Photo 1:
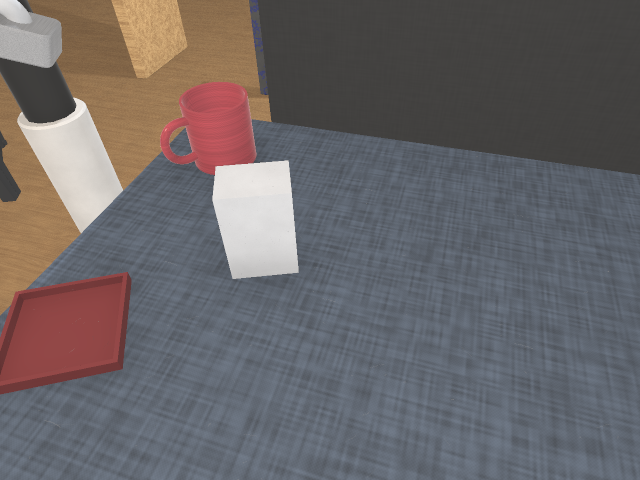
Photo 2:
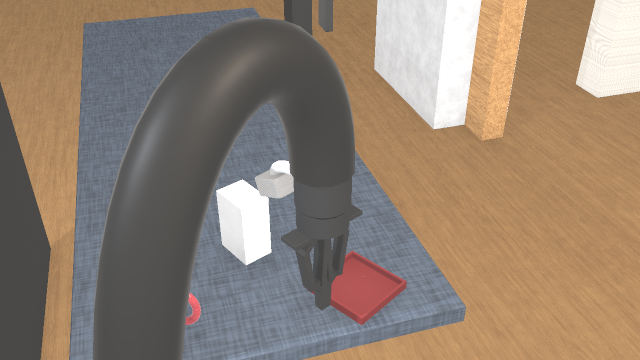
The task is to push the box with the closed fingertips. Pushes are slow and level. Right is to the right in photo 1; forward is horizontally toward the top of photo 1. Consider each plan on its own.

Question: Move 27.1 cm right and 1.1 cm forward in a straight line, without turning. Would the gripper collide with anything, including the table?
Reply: Yes.

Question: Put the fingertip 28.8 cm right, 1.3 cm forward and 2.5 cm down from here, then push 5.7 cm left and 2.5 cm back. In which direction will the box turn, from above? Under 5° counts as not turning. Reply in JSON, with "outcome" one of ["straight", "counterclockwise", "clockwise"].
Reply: {"outcome": "straight"}
